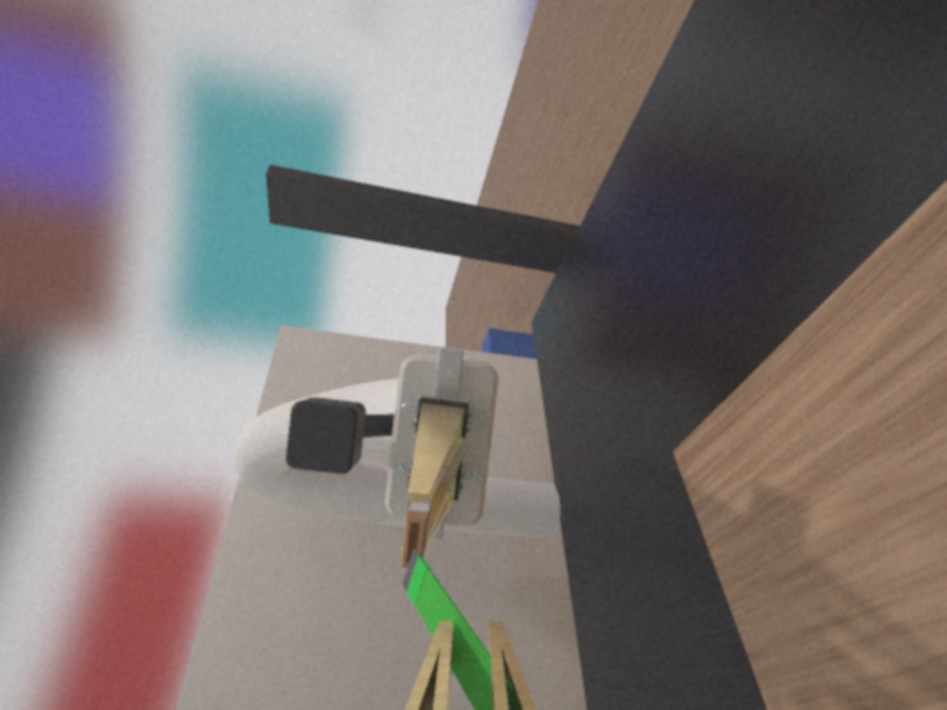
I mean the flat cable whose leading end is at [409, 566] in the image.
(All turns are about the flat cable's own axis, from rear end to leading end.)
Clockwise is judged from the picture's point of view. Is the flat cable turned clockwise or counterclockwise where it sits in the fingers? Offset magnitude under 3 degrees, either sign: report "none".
clockwise

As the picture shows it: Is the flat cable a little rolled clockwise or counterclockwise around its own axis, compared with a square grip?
clockwise

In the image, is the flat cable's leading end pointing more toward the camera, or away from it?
away

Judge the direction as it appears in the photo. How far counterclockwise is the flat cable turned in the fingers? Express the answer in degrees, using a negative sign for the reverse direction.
-19
